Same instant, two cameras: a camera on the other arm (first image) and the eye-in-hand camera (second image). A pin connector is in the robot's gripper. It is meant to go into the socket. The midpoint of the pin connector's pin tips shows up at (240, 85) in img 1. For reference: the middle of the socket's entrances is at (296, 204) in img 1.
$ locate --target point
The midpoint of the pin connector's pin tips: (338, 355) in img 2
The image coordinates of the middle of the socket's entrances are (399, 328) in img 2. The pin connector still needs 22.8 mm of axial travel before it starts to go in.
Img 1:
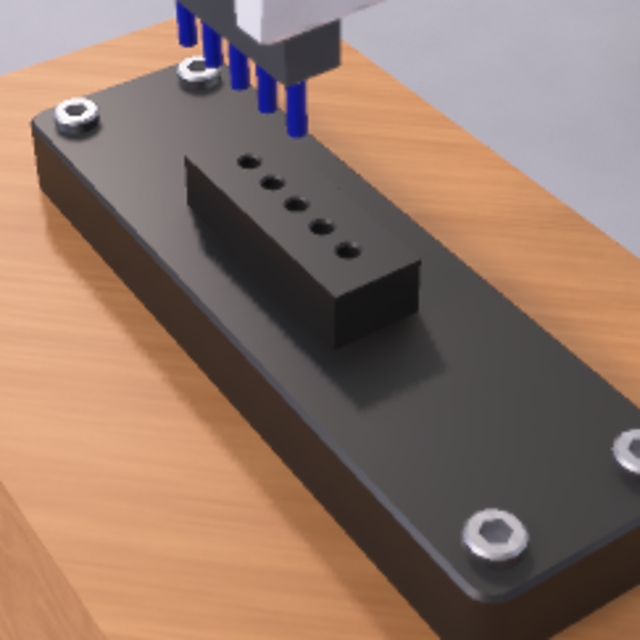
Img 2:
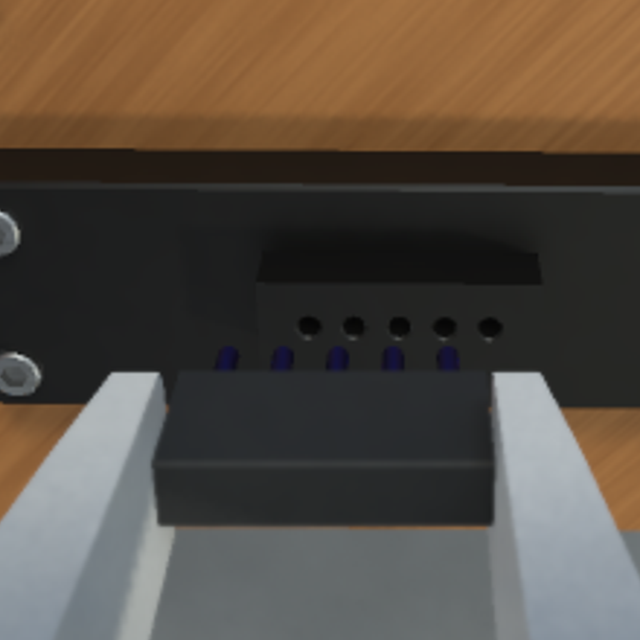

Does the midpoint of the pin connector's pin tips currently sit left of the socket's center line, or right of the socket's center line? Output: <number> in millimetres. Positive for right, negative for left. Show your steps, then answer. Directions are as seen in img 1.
Leading end at (240, 85), socket at (296, 204)
Gap along the axis ≈ 22.8 mm
Pushed straight in, it lands at (246, 261)
Its miss has a component of 51.3 px left
Scale that way ≈ 8.93 px/mm
Offset = 51.3 / 8.93 = 5.7 mm
Final answer: -5.7
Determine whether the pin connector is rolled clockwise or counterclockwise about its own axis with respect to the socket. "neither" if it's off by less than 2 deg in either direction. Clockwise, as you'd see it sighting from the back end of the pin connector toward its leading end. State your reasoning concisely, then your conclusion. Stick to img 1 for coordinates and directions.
Across its leading end, its midline runs from (232, 88) to (248, 82)
Matched to the socket, that would run from (232, 88) to (248, 82)
So it's rolled about 0°
Final answer: neither
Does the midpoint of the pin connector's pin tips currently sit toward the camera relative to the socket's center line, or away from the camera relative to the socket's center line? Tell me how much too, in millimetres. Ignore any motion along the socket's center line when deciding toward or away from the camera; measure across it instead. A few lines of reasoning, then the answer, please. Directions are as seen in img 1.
Img 1: leading end at (240, 85), socket at (296, 204)
Img 2: leading end at (338, 355), socket at (399, 328)
Let g be the gap along the axis, d the offset away from img 1's camera, and s the offset to the right in img 1
s ≈ -5.7 mm
In img 1 it looks 11.9 mm out along the axis: 0.8 g + 0.61 d + 0.01 s = 11.9
In img 2 it looks -5.6 mm across the axis (right is positive): 0.85 d - 0.52 s = -5.6
Solving: g = 22.6 mm, d = -10.1 mm
Final answer: 10.1 mm toward
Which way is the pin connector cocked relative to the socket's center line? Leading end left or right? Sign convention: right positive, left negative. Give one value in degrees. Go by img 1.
1
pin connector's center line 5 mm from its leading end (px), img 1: (237, 42)
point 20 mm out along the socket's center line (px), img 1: (295, 54)
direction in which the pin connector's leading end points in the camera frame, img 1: [0.04, 0.79, 0.61]
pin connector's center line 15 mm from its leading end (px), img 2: (329, 447)
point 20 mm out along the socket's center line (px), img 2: (397, 430)
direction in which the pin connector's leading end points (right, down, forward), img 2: [0.00, -0.44, 0.90]
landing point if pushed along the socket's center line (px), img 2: (349, 246)
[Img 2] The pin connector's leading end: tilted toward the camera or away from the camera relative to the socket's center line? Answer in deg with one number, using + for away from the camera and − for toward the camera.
1
